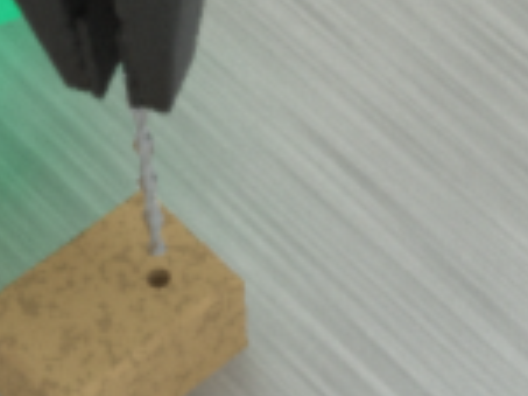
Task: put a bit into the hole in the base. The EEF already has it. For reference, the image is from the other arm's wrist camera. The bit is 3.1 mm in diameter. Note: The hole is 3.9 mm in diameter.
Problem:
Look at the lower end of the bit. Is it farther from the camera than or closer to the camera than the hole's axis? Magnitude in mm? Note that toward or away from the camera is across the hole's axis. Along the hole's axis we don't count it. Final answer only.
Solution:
0 mm
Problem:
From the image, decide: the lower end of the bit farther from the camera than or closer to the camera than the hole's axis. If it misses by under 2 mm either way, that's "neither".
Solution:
neither
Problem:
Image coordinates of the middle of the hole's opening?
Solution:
(158, 278)
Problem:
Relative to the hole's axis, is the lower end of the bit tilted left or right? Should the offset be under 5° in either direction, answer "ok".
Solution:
ok
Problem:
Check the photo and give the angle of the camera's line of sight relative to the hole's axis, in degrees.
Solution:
33.0°
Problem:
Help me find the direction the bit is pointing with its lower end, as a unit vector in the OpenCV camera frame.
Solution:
[0.04, 0.67, 0.74]
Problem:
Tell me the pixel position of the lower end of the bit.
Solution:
(156, 252)
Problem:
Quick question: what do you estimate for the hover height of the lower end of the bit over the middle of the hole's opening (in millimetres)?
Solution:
8 mm
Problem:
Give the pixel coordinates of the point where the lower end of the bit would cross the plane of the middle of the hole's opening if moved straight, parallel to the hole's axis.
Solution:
(159, 279)
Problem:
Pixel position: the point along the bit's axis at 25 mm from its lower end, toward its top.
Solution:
(141, 136)
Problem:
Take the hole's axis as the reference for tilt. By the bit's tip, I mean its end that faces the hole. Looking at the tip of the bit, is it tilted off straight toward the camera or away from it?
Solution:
Toward
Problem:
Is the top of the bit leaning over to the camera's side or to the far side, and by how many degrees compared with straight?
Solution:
To the far side, 8.4 degrees.
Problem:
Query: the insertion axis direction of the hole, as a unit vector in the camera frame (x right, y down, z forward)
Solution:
[0.02, 0.55, 0.83]
